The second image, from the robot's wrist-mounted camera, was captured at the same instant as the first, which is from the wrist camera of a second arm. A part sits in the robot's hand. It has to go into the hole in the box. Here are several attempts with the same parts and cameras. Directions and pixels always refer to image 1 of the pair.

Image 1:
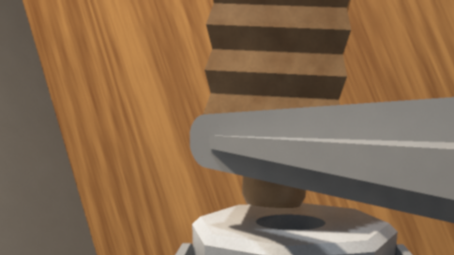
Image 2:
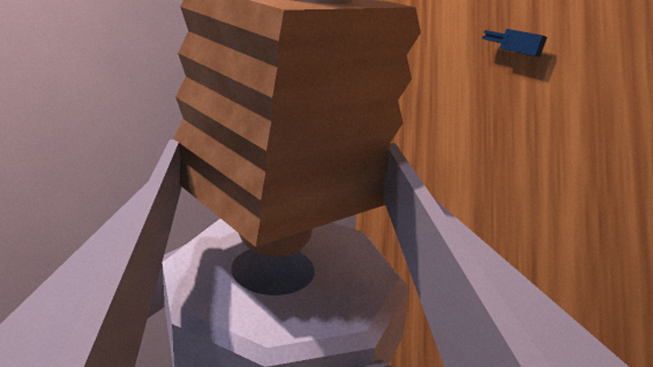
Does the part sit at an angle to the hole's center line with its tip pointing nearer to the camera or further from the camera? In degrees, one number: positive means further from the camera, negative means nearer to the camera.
-4.3

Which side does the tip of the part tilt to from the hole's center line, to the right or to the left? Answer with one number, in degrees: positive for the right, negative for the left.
-2.6

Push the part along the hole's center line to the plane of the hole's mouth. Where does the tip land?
x=273, y=218

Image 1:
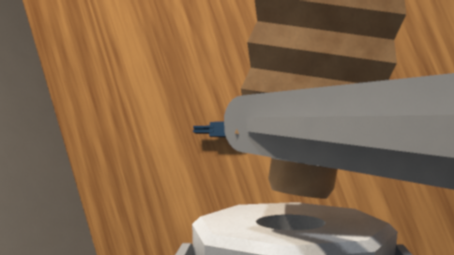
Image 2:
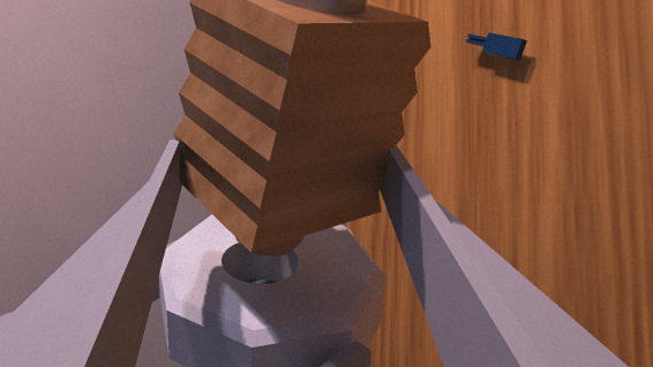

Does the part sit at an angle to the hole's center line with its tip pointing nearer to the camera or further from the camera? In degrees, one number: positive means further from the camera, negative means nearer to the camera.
-5.2

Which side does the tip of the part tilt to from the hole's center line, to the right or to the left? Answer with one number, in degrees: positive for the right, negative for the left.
-7.9

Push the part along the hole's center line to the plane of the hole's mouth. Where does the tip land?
x=298, y=222

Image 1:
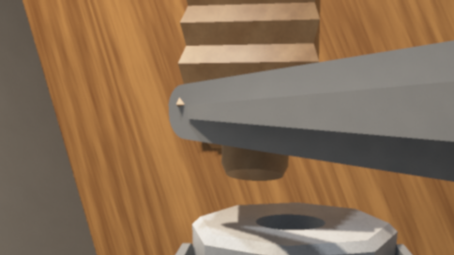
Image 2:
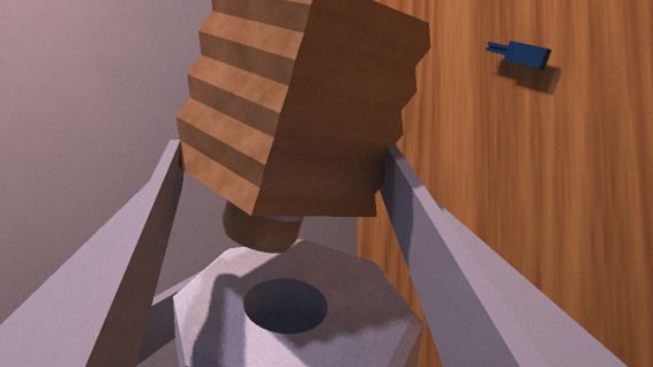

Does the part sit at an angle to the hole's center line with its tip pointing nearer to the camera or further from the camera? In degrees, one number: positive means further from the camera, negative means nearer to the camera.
-19.3

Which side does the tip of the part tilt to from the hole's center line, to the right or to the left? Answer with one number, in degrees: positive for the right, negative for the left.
-0.9

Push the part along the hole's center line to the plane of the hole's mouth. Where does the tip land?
x=254, y=221

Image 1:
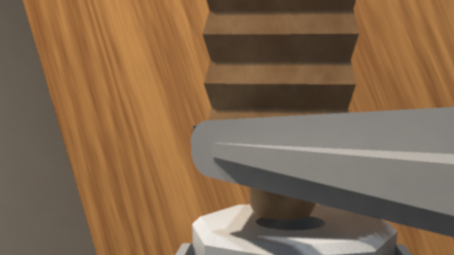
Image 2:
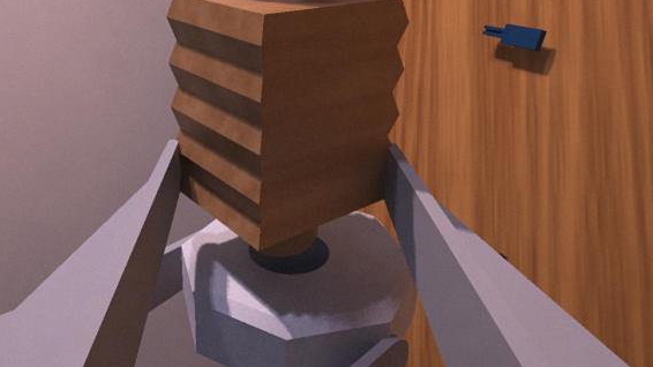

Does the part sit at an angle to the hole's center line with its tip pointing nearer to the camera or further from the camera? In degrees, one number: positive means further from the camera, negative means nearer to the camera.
0.0

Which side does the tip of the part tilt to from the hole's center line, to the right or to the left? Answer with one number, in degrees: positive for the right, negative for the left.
0.0

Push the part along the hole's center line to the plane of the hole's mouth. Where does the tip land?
x=282, y=222

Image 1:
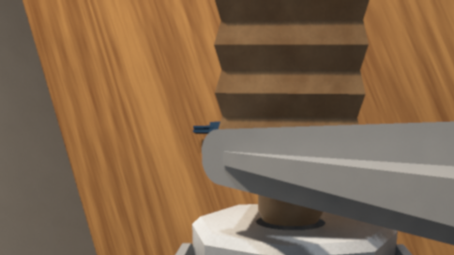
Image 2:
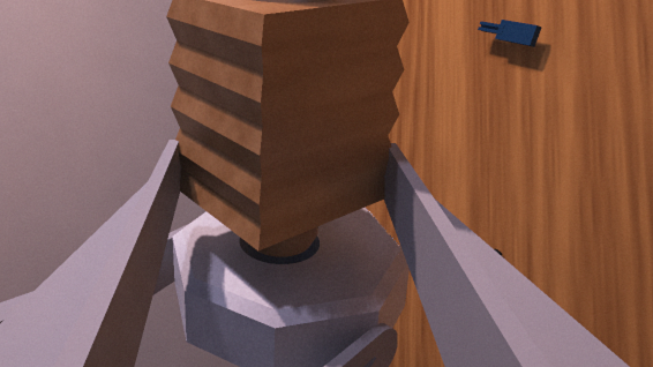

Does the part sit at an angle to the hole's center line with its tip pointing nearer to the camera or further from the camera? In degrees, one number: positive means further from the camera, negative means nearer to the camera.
0.0

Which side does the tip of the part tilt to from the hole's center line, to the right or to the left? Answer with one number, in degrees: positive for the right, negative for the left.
0.0

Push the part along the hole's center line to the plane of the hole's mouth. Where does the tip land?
x=290, y=221

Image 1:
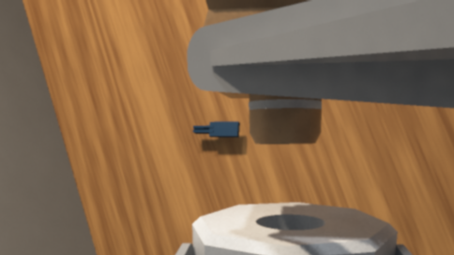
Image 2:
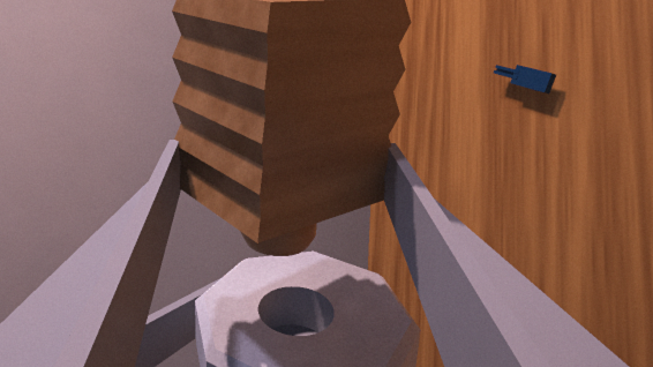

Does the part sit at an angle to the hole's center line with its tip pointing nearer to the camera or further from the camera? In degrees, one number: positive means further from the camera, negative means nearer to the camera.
-2.7

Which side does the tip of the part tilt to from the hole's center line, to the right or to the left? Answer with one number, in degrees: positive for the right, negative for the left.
1.3

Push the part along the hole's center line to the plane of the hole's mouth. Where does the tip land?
x=283, y=226
